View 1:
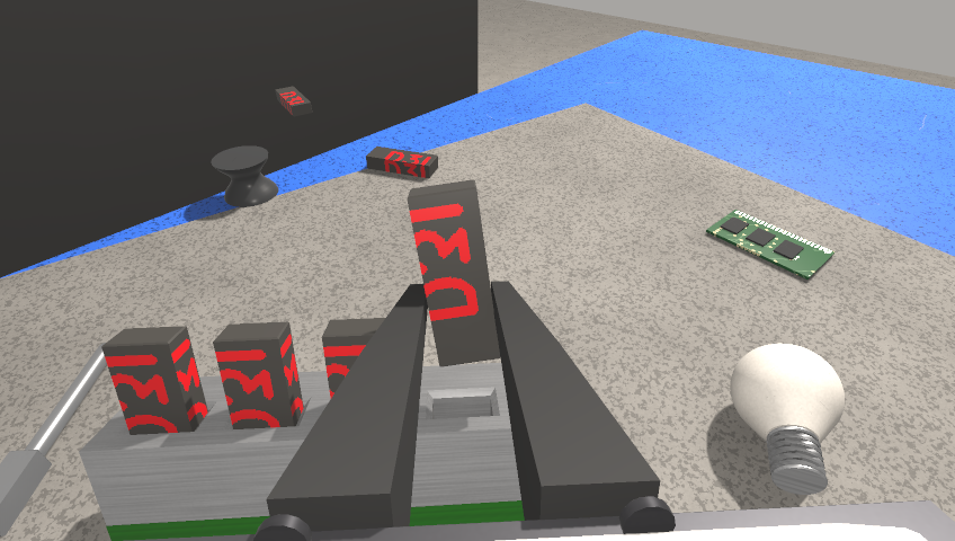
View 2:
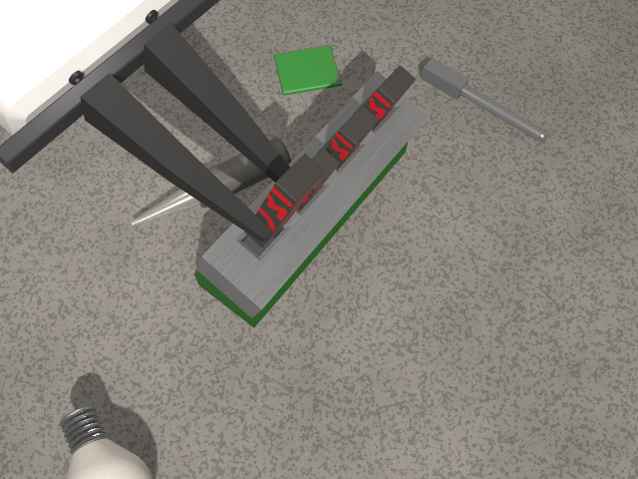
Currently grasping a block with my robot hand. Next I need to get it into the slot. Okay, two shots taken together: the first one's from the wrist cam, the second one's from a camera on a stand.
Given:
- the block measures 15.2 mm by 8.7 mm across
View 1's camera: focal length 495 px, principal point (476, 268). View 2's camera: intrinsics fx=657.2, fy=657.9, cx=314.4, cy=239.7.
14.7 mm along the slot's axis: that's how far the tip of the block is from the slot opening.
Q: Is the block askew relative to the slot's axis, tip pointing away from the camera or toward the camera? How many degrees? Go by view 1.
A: Away, 1°
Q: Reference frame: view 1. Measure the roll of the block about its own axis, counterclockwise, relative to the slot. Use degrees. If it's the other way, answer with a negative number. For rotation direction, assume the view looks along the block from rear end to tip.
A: -1
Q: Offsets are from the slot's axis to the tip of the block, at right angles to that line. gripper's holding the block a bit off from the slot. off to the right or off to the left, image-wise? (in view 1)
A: to the right
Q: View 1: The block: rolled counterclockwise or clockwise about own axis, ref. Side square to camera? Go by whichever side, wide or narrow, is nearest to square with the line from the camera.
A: Clockwise
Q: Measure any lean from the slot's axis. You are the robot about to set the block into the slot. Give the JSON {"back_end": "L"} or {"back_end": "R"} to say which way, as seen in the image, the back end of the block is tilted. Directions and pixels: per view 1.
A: {"back_end": "L"}
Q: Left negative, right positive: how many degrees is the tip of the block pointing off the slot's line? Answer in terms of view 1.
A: 7°
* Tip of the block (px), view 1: (469, 354)
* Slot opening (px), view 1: (462, 402)
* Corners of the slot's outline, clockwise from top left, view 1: (432, 393), (490, 390), (493, 412), (431, 415)
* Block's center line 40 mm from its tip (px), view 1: (444, 202)
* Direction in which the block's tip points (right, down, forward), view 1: [0.14, 0.92, 0.37]
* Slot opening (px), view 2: (263, 233)
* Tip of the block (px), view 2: (266, 226)
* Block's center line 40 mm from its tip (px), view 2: (298, 181)
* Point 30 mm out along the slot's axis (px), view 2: (279, 210)
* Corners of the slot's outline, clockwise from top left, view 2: (267, 211), (285, 227), (259, 255), (241, 239)
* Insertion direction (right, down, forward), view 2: [-0.25, 0.25, 0.94]
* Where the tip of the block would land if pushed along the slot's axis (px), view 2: (259, 237)
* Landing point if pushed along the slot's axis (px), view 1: (470, 402)
